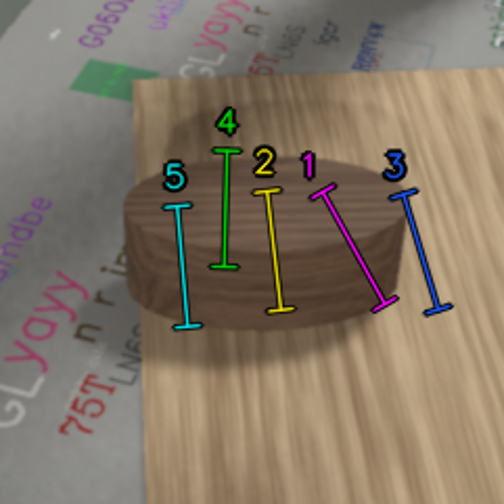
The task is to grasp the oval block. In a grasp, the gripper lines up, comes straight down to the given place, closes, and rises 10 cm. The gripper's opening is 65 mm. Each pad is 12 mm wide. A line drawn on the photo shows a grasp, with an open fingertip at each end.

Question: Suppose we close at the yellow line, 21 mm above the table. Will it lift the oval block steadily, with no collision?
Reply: Yes.
